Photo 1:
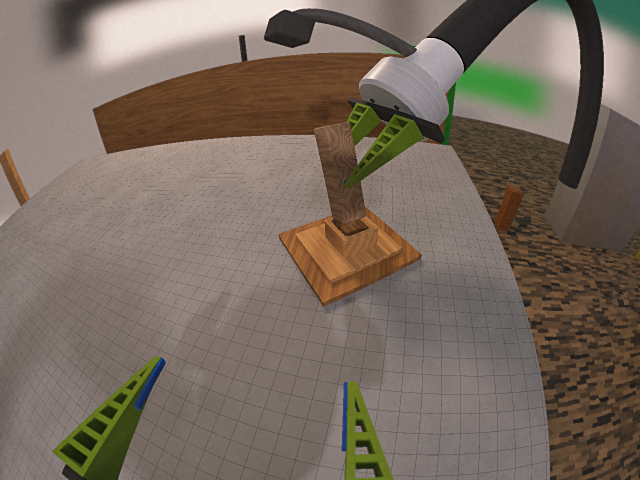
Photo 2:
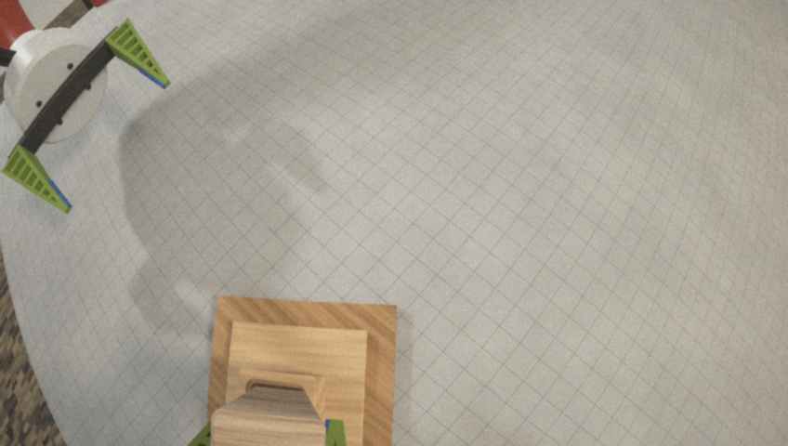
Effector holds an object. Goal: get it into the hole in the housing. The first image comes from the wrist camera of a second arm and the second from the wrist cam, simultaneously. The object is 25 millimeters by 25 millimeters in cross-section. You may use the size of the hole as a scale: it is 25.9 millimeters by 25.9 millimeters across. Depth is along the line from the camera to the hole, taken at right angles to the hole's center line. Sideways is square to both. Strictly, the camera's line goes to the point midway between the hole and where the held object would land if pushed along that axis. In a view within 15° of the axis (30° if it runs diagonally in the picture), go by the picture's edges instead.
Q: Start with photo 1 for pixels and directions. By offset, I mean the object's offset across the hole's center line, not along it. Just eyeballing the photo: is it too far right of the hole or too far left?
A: It's too far left.
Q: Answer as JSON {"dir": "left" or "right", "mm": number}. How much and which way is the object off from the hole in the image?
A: {"dir": "left", "mm": 1.8}
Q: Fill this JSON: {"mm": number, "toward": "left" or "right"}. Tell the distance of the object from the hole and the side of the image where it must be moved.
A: {"mm": 1.8, "toward": "right"}
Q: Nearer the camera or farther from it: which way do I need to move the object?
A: Nearer the camera.
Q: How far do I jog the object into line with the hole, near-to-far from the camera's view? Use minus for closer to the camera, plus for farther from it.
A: -3.8 mm
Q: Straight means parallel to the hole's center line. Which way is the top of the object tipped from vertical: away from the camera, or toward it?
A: away
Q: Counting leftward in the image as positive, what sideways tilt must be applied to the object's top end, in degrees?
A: -10.7°
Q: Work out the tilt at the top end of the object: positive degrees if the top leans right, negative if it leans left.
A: -10.7°
